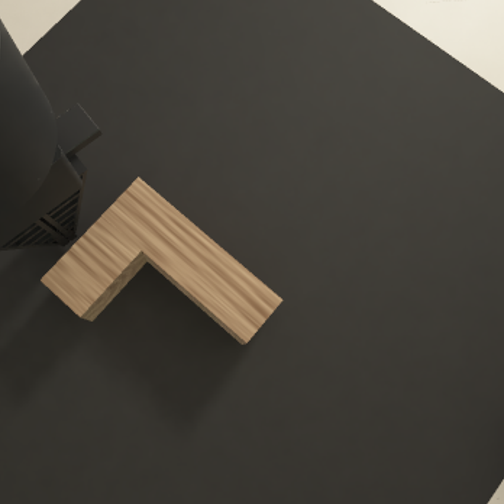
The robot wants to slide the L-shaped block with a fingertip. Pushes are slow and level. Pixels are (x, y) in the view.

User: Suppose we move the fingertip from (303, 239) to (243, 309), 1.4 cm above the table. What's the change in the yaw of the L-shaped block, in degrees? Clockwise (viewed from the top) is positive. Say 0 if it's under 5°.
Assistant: 19
